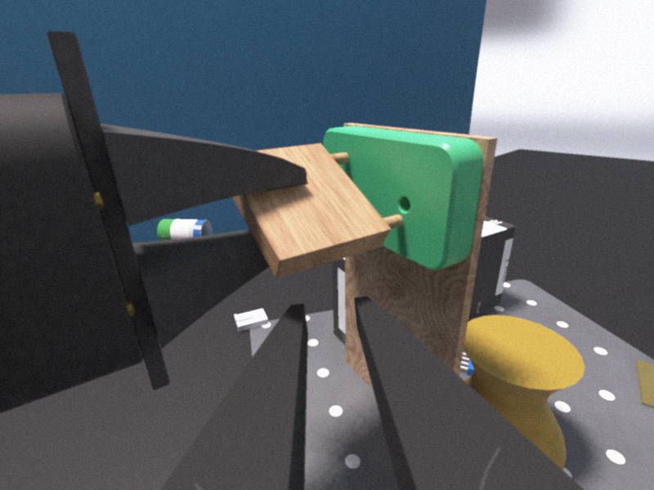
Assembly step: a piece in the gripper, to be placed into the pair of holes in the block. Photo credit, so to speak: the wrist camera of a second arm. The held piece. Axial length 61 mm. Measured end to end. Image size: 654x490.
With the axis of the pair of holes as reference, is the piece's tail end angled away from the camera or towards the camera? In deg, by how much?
Towards, 0.1°

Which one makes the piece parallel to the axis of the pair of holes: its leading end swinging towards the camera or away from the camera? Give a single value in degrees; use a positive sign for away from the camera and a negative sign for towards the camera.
-0.1

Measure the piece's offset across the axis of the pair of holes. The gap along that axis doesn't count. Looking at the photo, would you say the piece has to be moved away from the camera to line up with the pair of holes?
Yes

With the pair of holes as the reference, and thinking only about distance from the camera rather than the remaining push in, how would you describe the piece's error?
Closer to the camera than the target

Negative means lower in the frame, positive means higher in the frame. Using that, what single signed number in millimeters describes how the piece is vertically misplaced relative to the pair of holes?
+2.7 mm

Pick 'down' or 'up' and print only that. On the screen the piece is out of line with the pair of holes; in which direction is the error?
up

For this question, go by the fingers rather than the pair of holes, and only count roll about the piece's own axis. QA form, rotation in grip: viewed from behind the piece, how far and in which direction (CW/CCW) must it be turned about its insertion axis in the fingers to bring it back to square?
28.2° CCW

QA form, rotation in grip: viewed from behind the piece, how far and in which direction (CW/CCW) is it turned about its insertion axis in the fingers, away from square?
28.2° CW

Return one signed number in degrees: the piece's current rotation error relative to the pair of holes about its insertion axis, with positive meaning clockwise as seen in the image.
28.2

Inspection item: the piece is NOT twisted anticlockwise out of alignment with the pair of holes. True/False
True

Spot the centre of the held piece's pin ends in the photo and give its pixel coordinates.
(371, 187)

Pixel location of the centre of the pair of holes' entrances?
(370, 193)

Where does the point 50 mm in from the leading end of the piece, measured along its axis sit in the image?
(273, 206)

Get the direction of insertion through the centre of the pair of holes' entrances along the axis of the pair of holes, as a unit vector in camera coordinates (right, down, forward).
[0.84, -0.24, 0.48]

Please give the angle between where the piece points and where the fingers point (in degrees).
0.0°

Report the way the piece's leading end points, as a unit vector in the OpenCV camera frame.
[0.84, -0.24, 0.48]

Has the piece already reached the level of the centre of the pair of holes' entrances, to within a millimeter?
Yes

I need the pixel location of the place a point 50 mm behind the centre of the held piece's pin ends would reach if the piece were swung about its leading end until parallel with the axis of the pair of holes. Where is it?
(273, 206)

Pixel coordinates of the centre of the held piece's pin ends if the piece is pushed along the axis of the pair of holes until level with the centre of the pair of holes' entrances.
(371, 187)
